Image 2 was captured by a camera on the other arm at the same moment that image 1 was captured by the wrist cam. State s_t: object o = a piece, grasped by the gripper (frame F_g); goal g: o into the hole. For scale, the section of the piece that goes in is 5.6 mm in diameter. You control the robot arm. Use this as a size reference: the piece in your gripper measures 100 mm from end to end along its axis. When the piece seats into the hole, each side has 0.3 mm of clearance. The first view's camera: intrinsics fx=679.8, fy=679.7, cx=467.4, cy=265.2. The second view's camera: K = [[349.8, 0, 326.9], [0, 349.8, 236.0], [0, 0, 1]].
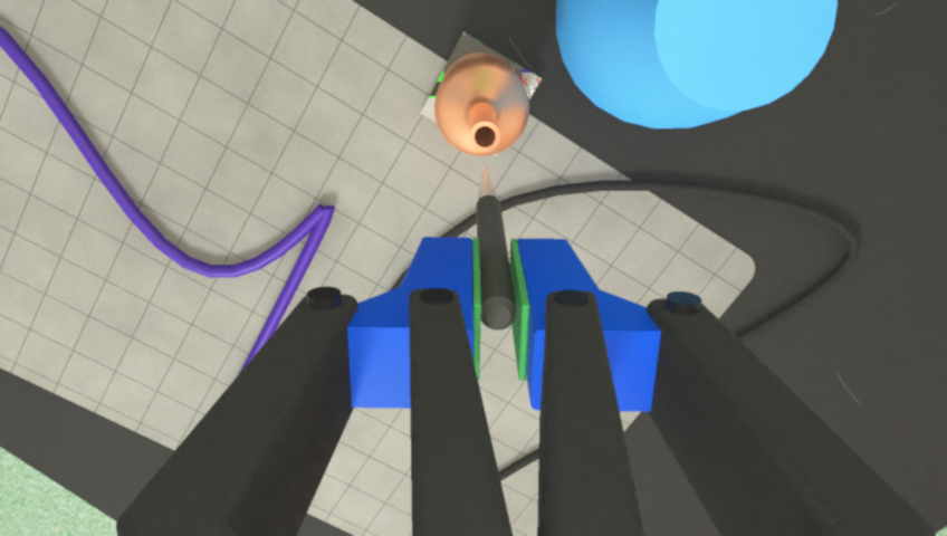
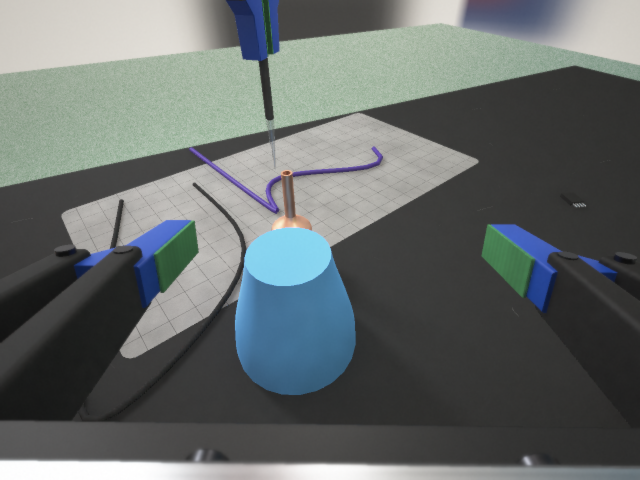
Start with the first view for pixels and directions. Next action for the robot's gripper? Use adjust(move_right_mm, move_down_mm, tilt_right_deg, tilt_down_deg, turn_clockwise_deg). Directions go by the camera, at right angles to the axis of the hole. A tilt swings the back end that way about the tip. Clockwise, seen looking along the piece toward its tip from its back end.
adjust(-0.1, -9.0, 0, 0, 0)
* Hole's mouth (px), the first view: [484, 136]
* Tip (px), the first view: [485, 168]
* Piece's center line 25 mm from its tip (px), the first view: [487, 190]
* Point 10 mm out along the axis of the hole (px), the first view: [485, 143]
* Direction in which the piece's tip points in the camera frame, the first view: [0.00, -0.36, 0.93]
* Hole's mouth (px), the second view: [286, 172]
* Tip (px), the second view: [275, 169]
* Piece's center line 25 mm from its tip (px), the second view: [271, 137]
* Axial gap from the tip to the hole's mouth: 1.8 mm
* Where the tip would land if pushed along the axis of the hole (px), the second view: [275, 171]
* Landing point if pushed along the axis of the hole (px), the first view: [484, 167]
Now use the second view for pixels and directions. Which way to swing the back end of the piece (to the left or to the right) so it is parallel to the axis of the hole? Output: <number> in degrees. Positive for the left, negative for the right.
0
